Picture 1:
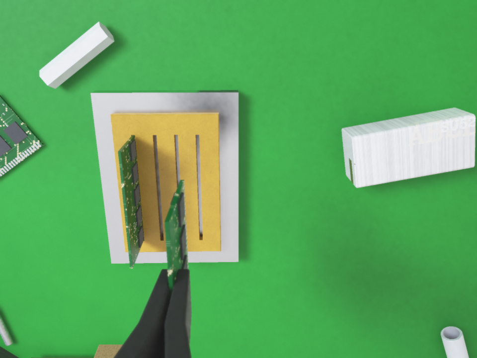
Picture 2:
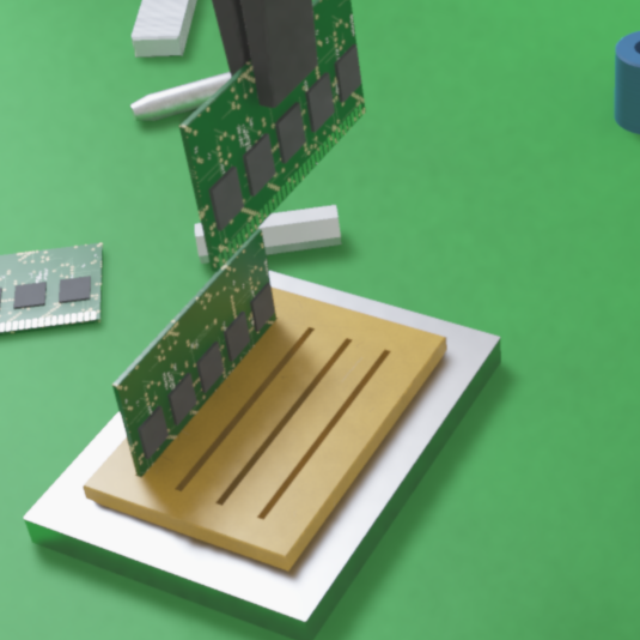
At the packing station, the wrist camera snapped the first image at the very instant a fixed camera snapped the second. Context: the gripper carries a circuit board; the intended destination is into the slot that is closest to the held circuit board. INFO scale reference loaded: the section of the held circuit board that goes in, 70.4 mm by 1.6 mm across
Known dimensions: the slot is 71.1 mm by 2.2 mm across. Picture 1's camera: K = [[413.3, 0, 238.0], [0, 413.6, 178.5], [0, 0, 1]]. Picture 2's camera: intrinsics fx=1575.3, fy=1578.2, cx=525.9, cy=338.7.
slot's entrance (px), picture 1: (199, 189)
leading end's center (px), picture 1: (186, 254)
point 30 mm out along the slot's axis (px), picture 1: (195, 209)
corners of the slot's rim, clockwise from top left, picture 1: (195, 136), (199, 136), (202, 239), (199, 239)
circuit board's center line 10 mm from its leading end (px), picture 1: (183, 266)
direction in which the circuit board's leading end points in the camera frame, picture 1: [0.00, -0.35, 0.94]
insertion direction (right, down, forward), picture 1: [-0.03, -0.34, 0.94]
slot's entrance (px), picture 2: (327, 429)
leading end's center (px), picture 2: (293, 187)
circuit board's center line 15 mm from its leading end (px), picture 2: (284, 135)
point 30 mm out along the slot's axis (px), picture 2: (315, 349)
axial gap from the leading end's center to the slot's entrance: 81.3 mm
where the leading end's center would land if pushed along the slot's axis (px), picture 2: (328, 425)
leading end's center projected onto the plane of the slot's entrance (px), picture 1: (198, 187)

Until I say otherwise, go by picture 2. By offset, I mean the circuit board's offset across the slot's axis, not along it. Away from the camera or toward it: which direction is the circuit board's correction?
Toward the camera.

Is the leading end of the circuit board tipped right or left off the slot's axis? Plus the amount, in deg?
1 degree right
